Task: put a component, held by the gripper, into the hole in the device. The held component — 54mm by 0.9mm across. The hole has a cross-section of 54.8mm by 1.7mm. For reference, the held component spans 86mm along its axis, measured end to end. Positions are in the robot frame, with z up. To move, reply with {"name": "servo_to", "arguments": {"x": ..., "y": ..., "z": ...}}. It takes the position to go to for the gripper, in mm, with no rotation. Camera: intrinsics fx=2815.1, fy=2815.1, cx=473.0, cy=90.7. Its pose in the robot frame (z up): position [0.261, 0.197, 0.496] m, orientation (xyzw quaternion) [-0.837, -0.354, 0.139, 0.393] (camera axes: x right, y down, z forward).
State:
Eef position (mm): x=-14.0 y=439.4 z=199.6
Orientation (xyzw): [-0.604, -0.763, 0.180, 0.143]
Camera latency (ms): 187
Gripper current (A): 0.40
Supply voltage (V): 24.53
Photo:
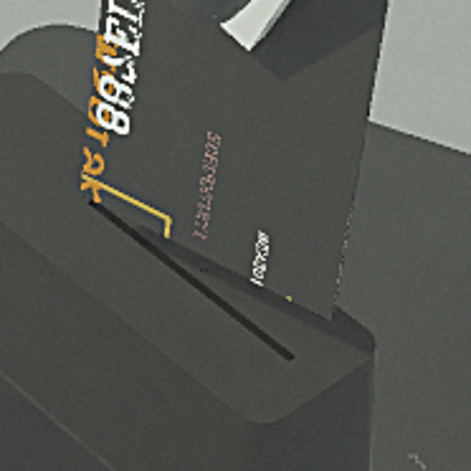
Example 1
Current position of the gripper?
x=-14.0 y=439.4 z=199.6
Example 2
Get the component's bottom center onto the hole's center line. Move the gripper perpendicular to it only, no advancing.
{"name": "servo_to", "arguments": {"x": -18.8, "y": 439.7, "z": 199.6}}
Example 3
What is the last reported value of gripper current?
0.40 A
